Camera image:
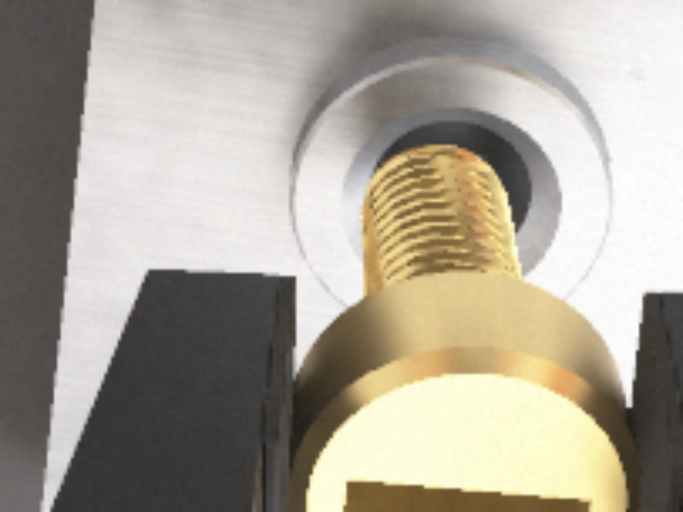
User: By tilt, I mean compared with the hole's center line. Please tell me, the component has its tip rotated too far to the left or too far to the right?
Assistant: Too far to the left.

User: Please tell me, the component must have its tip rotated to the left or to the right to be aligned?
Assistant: To the right.

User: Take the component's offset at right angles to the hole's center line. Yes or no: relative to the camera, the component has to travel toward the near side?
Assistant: No

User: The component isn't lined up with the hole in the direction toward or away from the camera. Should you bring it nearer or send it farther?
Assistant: Farther

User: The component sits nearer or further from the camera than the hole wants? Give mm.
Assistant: Nearer, 2.8 mm.

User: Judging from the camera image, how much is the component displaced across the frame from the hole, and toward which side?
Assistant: 1.1 mm toward the left

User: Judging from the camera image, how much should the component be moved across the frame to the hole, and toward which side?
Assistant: 1.1 mm toward the right
